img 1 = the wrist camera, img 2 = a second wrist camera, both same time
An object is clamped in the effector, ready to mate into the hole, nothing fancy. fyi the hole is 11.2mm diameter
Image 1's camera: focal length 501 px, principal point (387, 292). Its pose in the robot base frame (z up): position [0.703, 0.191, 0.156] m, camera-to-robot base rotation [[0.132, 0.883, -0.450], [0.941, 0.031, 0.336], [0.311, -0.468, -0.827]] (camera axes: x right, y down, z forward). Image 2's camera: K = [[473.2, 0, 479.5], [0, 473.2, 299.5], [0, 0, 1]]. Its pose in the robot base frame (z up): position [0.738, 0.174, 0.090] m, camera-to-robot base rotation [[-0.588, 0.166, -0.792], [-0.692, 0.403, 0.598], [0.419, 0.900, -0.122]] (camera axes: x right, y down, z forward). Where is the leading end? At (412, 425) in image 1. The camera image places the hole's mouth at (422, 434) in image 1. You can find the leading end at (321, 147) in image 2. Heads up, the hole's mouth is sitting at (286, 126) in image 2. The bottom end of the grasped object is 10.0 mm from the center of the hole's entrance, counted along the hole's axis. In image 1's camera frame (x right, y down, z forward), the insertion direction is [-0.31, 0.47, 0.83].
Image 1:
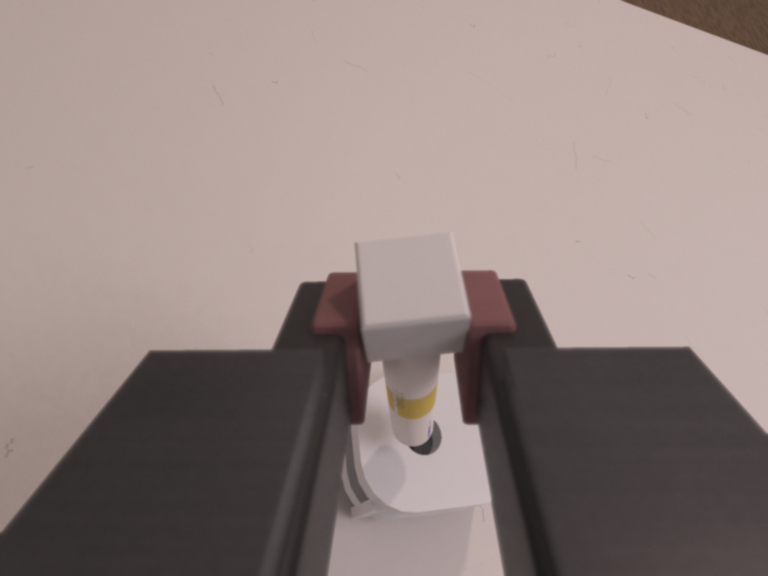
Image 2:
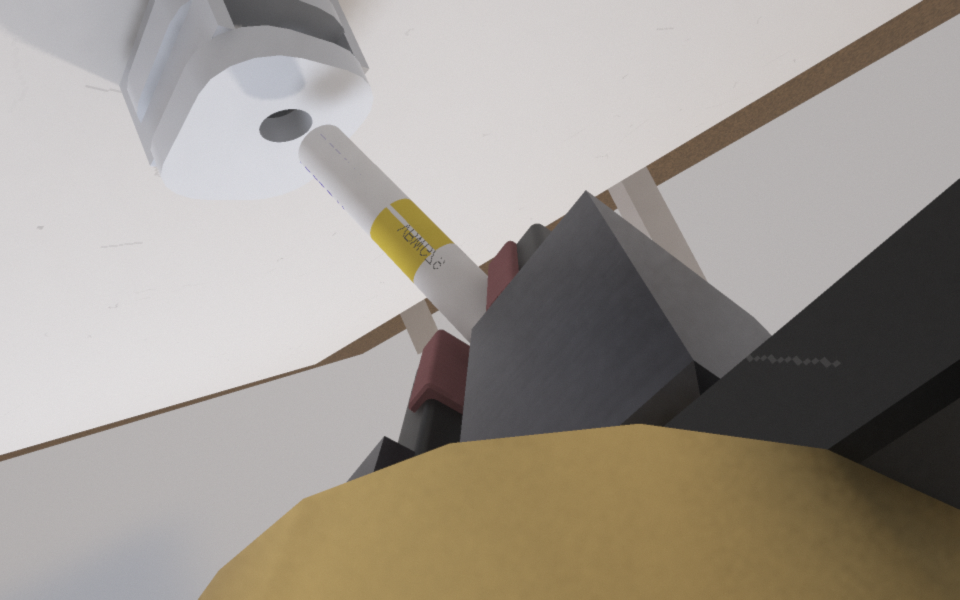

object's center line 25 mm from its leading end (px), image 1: (411, 392)
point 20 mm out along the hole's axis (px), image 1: (453, 415)
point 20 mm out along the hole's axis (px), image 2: (322, 208)
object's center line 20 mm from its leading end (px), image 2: (383, 210)
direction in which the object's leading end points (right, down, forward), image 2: [-0.67, -0.69, 0.27]
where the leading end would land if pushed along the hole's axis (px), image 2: (303, 105)
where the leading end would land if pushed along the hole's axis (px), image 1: (399, 434)
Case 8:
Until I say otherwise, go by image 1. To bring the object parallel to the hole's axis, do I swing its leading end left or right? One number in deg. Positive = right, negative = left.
-20.9
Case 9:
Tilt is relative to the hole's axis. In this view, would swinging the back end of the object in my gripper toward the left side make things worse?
Yes
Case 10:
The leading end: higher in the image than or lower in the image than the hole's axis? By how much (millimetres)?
0.6 mm lower
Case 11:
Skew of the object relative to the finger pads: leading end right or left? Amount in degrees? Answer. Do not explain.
0.0 deg
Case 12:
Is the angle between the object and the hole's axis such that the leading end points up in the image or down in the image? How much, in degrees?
1.2 deg down
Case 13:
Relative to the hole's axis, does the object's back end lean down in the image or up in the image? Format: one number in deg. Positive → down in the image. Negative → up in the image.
-1.2
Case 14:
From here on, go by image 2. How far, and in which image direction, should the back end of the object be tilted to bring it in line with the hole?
16.5° to the left
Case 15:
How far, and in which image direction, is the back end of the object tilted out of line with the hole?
16.5° to the right
